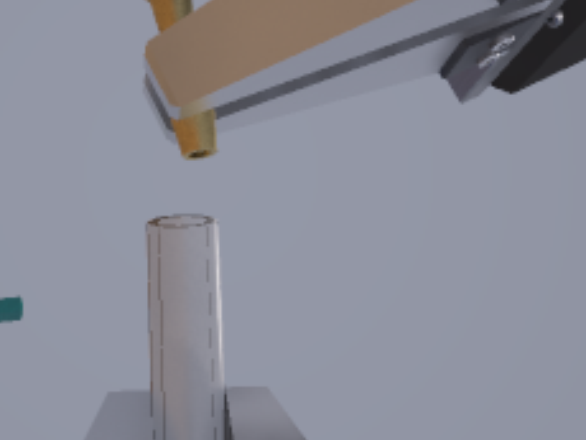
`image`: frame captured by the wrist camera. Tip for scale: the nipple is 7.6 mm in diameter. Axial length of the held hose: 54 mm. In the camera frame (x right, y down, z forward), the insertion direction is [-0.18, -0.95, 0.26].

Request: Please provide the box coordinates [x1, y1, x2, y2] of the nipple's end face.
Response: [182, 148, 217, 160]
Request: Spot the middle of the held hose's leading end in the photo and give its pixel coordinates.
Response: [182, 221]
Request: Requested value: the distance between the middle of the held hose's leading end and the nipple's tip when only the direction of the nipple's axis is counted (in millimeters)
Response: 10.9 mm
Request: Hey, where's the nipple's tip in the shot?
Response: [199, 154]
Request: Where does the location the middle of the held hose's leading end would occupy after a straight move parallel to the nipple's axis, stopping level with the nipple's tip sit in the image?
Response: [170, 157]
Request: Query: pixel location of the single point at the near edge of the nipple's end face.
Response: [199, 149]
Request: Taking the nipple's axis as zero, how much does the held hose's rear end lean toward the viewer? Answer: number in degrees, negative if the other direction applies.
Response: -2
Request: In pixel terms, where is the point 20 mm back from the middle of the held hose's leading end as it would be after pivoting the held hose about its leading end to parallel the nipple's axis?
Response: [204, 343]
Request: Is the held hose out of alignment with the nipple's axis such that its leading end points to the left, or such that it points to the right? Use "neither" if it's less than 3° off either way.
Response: Right
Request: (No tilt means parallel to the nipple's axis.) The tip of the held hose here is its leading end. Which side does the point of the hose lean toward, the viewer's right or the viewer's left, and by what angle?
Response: The viewer's right, 8°
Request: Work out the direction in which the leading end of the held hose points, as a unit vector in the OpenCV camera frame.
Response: [-0.04, -0.97, 0.23]
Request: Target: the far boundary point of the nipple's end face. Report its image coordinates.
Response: [200, 159]
